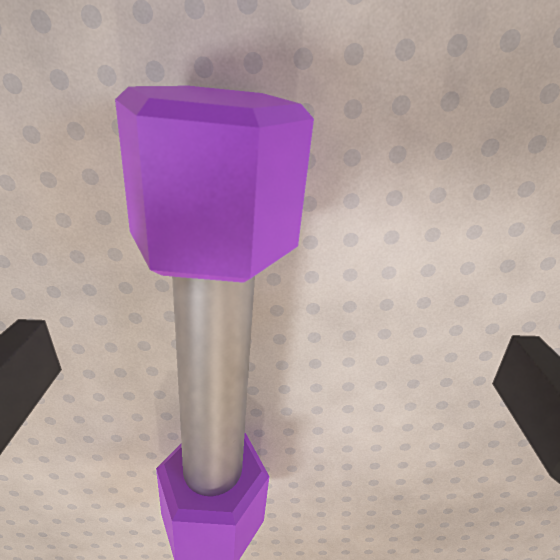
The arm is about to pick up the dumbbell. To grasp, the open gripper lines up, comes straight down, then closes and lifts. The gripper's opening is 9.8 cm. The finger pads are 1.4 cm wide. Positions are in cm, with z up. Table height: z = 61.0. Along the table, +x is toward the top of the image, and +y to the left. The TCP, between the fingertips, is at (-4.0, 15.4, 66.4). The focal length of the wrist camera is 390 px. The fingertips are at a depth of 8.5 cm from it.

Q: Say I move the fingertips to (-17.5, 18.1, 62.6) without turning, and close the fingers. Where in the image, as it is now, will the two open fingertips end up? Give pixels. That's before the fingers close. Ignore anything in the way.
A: (122, 515) and (327, 522)

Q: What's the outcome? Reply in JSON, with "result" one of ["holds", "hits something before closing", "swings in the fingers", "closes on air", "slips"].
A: {"result": "slips"}
